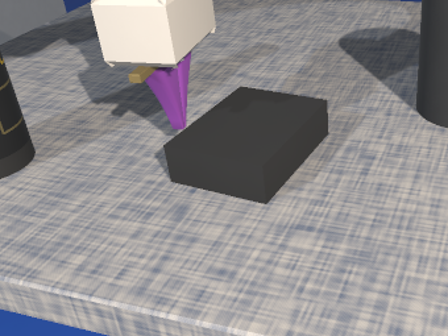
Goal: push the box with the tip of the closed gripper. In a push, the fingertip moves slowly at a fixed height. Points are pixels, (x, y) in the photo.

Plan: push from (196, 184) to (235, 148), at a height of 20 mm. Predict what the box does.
It slides along with almost no turn.
